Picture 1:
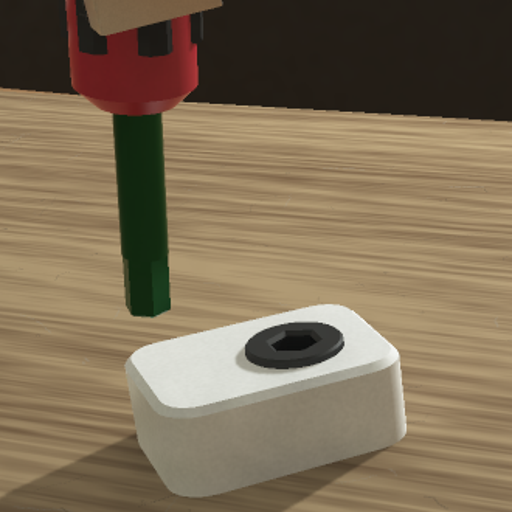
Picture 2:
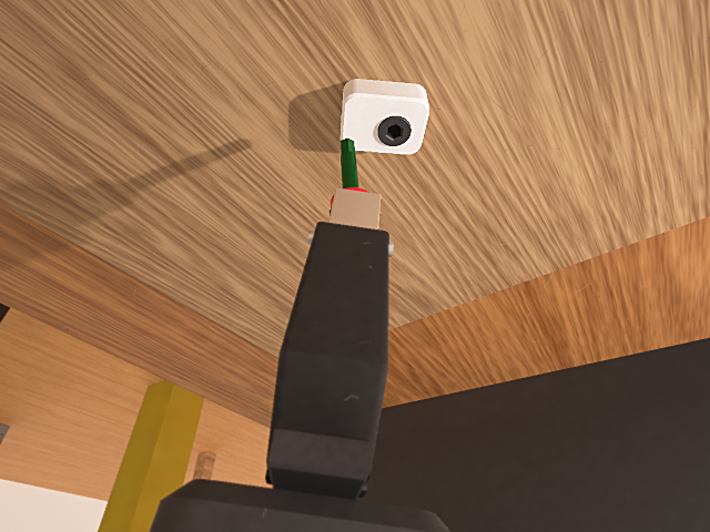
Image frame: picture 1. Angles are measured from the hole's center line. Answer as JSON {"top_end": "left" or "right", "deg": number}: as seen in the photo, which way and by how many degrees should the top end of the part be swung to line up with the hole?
{"top_end": "left", "deg": 6}
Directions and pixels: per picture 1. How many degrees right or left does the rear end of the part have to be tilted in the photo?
6° left.
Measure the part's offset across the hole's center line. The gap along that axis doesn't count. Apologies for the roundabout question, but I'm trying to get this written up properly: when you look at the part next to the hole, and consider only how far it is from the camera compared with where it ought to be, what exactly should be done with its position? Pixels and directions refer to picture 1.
Move it farther from the camera
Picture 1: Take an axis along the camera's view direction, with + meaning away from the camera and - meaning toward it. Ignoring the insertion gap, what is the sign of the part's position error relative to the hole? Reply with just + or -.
-
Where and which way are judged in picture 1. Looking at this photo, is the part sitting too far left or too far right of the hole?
It's sitting too far left.
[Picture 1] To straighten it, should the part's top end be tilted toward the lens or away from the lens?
Away from the lens, 5 degrees.
